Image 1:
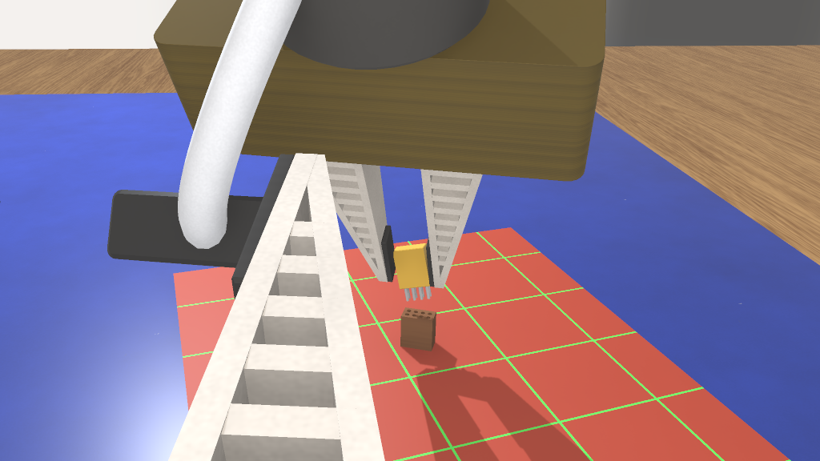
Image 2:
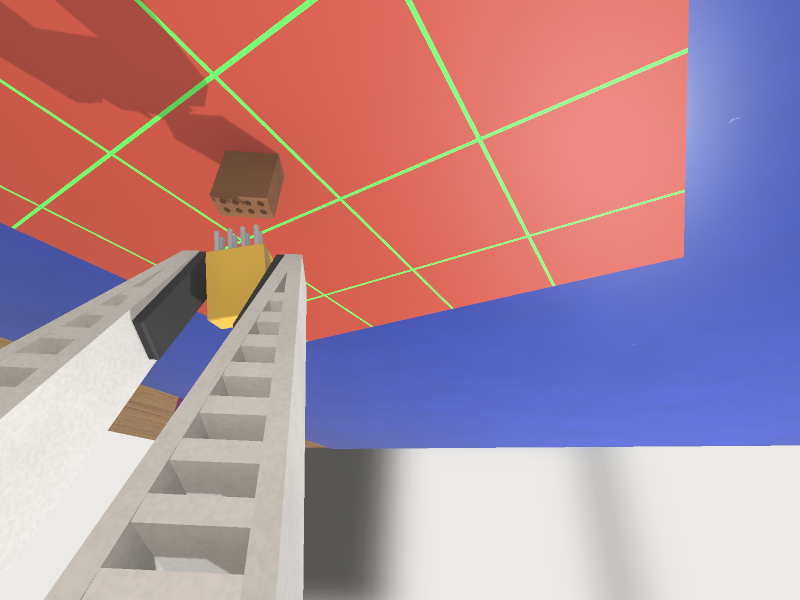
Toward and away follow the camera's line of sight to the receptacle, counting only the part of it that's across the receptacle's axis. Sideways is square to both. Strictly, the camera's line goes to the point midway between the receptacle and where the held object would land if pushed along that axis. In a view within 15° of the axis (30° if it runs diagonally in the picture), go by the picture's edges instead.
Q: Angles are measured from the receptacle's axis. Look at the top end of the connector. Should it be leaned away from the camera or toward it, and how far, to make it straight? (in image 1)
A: Toward the camera, 11 degrees

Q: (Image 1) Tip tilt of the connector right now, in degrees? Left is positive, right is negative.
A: -12°

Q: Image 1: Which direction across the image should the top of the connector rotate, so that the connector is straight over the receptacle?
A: Right

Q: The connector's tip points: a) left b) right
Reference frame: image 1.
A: b

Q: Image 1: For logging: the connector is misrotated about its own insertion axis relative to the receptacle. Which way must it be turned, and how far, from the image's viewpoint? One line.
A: clockwise 3 degrees

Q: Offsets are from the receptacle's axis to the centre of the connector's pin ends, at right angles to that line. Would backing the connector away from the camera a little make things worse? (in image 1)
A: Yes

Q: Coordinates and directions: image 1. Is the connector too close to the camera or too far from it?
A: Too far
